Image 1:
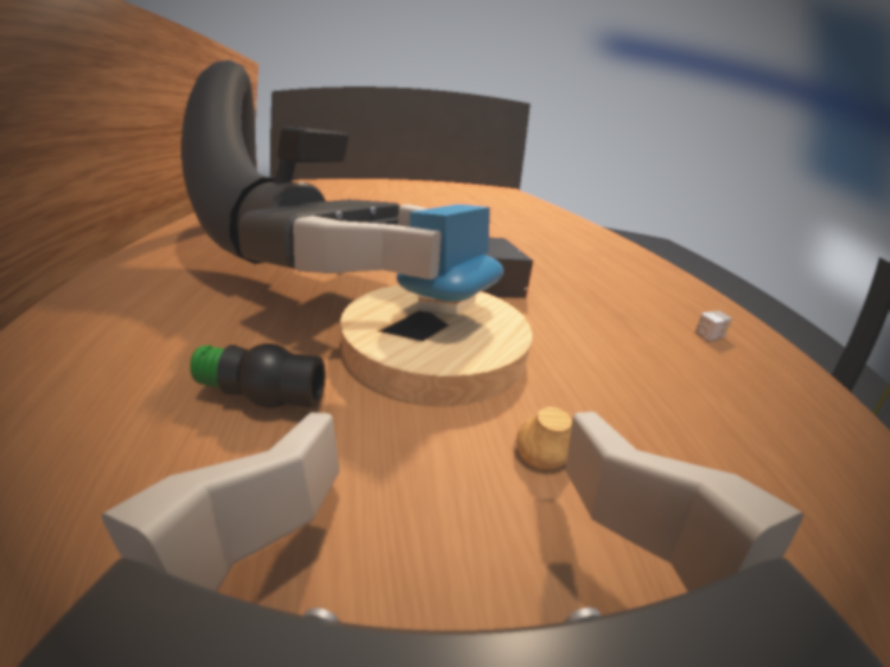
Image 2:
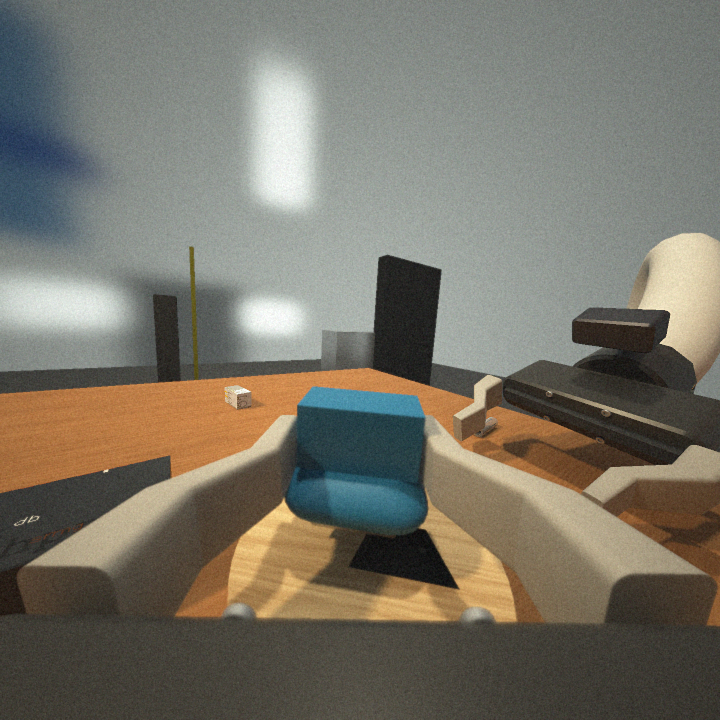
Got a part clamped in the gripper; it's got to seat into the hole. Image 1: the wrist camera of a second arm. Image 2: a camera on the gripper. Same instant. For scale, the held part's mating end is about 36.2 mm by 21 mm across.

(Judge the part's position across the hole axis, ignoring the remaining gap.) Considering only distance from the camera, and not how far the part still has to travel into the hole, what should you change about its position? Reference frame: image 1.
Move it closer to the camera
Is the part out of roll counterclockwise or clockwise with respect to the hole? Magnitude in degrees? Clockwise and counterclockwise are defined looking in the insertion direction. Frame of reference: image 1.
counterclockwise, 2°
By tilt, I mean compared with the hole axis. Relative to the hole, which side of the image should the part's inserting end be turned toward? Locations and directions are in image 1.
Left
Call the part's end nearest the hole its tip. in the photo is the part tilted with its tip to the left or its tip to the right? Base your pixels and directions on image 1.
right
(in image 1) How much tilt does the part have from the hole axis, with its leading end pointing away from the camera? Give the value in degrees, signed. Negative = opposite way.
-2
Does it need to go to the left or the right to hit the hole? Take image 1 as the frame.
left
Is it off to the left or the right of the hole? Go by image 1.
right
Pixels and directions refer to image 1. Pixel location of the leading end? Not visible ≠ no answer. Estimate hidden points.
(451, 304)
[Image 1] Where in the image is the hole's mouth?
(418, 325)
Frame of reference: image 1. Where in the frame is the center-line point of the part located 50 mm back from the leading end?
(452, 219)
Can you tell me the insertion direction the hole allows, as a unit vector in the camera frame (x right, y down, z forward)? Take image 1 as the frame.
[-0.08, 0.87, 0.49]
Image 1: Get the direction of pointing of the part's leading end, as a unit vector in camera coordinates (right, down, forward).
[-0.01, 0.89, 0.45]
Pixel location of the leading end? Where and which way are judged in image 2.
(354, 511)
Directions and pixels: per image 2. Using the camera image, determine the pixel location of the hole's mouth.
(400, 548)
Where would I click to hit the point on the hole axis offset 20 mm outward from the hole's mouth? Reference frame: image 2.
(404, 506)
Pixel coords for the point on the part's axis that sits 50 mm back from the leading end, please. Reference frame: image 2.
(361, 412)
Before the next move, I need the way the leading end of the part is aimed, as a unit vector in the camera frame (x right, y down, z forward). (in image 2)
[-0.05, 0.97, 0.23]
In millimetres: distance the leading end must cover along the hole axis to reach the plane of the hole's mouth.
7.9 mm
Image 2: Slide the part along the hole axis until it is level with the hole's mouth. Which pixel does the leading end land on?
(354, 527)
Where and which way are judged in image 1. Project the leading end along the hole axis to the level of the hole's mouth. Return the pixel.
(449, 317)
